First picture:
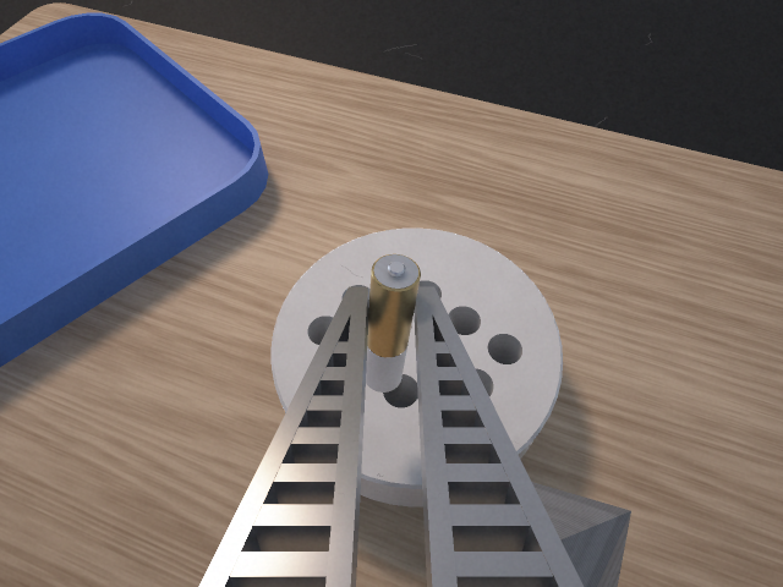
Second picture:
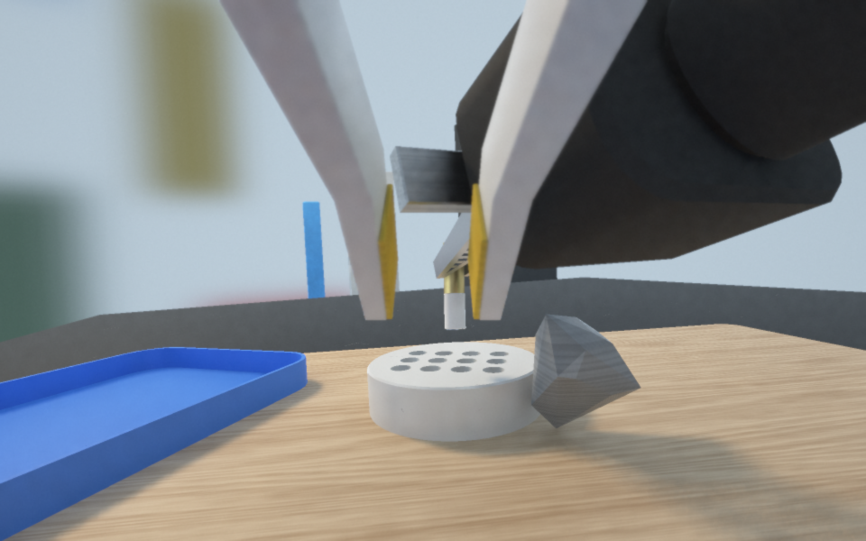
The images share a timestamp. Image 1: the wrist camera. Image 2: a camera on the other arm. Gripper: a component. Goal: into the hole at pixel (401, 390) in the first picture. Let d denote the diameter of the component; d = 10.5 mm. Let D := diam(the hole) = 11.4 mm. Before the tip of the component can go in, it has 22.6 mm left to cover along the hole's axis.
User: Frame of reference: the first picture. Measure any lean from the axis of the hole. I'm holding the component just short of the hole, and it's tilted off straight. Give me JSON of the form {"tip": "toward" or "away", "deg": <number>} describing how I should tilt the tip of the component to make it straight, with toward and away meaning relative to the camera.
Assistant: {"tip": "away", "deg": 6}

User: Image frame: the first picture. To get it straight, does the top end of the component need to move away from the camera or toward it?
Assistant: Toward

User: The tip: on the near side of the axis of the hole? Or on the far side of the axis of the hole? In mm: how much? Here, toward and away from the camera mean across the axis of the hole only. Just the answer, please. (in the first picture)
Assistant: 5.2 mm to the near side

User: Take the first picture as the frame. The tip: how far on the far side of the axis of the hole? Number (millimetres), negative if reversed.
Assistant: -5.2

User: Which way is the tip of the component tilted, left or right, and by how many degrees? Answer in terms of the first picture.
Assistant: Left, 5 degrees

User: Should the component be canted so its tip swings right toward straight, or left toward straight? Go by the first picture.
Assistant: Right
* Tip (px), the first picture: (382, 375)
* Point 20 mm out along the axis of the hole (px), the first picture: (402, 362)
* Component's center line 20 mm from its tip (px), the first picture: (387, 334)
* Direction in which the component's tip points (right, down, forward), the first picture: [-0.08, 0.62, 0.78]
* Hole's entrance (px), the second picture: (461, 369)
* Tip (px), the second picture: (455, 328)
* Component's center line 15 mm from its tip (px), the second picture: (454, 299)
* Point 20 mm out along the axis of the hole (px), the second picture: (459, 331)
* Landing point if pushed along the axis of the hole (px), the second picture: (457, 373)
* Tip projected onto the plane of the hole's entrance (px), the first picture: (383, 406)
